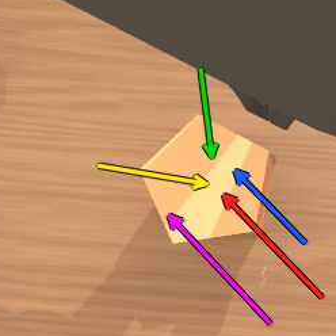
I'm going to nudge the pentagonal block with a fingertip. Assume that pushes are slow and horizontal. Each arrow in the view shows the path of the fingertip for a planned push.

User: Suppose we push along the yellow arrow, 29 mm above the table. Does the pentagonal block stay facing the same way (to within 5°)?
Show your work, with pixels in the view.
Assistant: The push goes from (99, 165) to (205, 183).
In the view, it goes mostly right.
The center of mass is at (216, 186).
The push's line passes through the center of mass.
Pushing right, through the center of mass, slides it with almost no turn.
Answer: Yes
